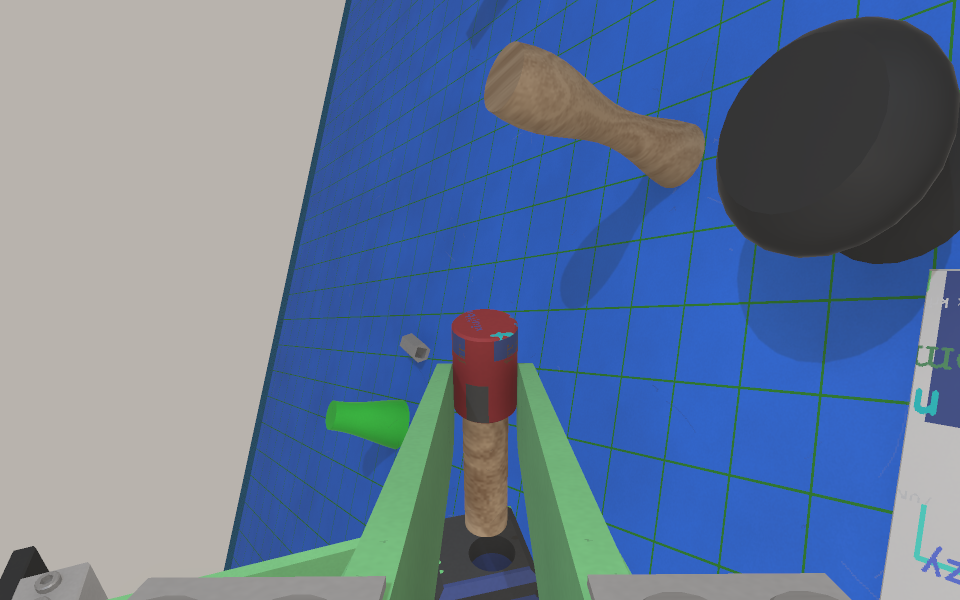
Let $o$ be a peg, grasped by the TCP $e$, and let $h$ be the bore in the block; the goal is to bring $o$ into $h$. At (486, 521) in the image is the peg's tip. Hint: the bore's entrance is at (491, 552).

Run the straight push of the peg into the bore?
No. Shift the peg 1.4 mm right and 0.6 mm to the near side. Then slide it straight in.
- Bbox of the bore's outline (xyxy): [468, 535, 515, 571]
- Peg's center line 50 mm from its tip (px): (484, 337)
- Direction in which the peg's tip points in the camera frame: [0.01, 0.90, 0.44]
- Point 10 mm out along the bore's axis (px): (491, 521)
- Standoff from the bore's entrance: 9.6 mm
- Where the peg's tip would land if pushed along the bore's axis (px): (486, 550)
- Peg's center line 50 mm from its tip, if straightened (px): (484, 337)
